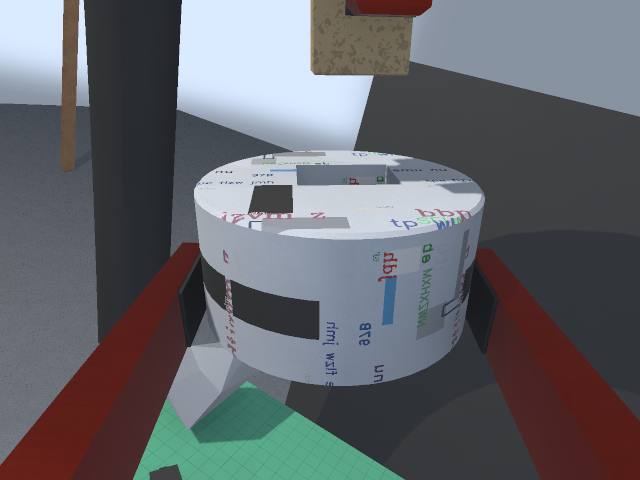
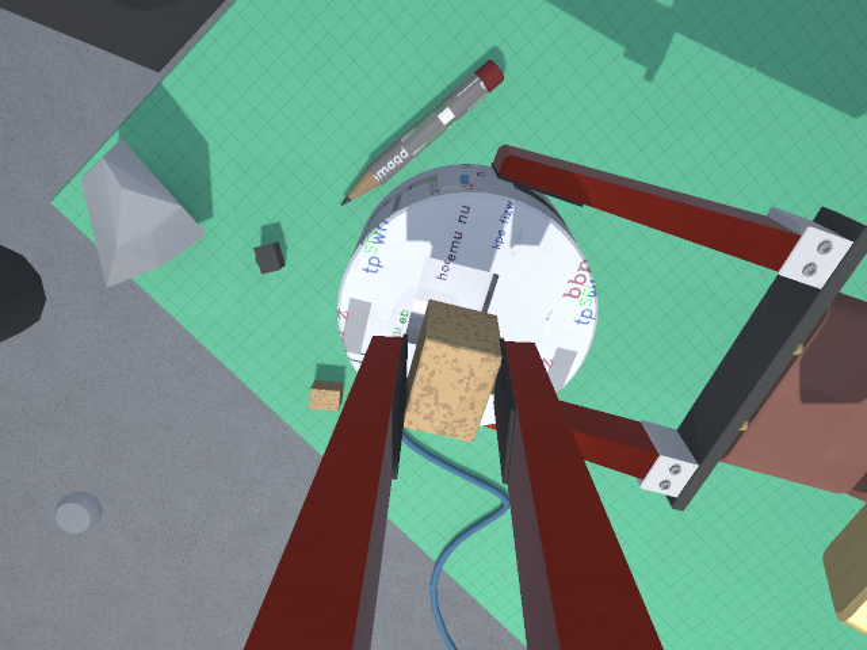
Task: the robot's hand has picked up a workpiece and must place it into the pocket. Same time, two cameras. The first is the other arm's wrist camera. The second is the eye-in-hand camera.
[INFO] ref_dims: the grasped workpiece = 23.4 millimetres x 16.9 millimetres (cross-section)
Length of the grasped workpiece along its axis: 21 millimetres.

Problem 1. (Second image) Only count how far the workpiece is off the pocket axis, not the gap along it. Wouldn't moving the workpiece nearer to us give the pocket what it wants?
No
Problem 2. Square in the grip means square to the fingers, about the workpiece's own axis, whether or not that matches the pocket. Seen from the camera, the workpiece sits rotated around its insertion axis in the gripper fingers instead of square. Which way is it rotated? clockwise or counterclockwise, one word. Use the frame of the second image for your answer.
clockwise
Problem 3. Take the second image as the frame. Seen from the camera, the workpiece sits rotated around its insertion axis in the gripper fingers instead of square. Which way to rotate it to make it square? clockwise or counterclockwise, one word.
counterclockwise
